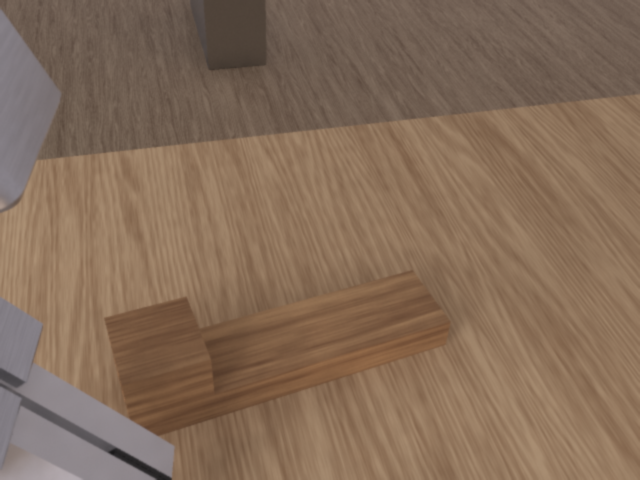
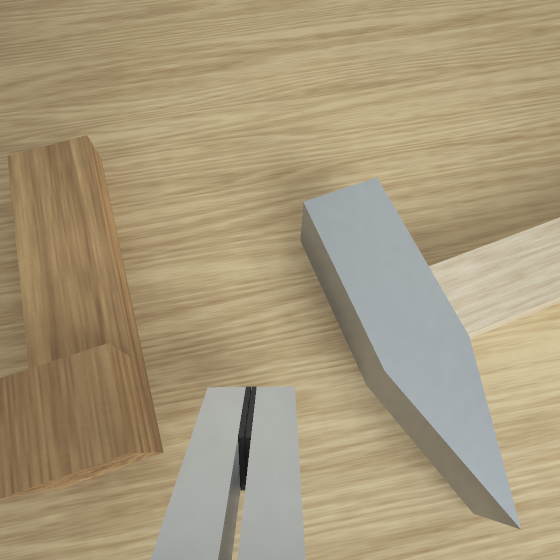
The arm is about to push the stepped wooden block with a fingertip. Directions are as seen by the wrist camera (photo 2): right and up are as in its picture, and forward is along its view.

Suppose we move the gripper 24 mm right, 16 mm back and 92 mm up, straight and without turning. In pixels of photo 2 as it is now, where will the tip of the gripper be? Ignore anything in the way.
(333, 100)

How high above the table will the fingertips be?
70 mm

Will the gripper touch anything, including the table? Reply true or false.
false

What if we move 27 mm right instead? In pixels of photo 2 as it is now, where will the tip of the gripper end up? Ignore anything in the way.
(336, 409)
